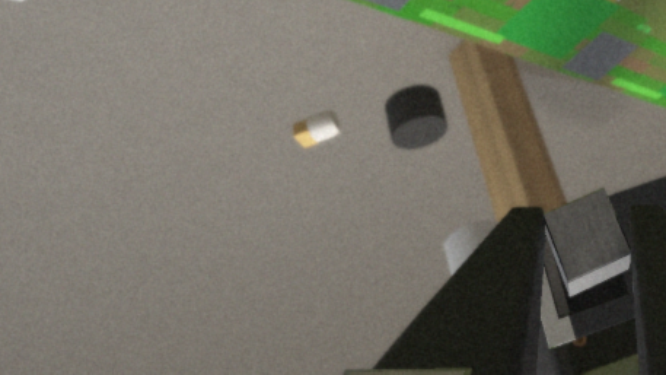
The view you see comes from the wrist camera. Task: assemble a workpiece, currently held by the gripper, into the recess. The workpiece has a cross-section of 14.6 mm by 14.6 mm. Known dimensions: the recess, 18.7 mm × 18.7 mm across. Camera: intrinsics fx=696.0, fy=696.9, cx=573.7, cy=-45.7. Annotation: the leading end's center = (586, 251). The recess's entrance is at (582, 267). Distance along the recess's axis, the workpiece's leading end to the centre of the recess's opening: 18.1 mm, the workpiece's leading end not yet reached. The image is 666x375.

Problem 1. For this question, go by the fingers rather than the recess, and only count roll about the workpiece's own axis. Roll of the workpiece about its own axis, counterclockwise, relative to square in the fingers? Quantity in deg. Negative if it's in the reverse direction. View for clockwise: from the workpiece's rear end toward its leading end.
23

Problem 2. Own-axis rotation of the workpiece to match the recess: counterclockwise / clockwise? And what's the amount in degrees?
clockwise, 5 degrees

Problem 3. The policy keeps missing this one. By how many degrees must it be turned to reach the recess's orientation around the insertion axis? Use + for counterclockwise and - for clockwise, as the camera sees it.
-5°

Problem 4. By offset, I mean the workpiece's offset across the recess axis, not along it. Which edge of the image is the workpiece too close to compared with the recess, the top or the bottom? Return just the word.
top

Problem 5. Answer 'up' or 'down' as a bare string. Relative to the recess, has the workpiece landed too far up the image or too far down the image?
up

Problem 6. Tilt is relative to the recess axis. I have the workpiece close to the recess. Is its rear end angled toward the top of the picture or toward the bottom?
Top
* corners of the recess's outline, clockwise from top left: (537, 242), (605, 218), (629, 294), (558, 319)
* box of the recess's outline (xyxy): [537, 218, 629, 319]
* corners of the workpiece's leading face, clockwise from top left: (545, 234), (602, 209), (628, 269), (569, 297)
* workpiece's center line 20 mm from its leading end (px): (586, 233)
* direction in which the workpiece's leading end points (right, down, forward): [0.01, 0.55, 0.83]
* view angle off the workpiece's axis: 10 degrees
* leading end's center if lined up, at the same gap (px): (583, 272)
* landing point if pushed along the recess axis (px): (585, 249)
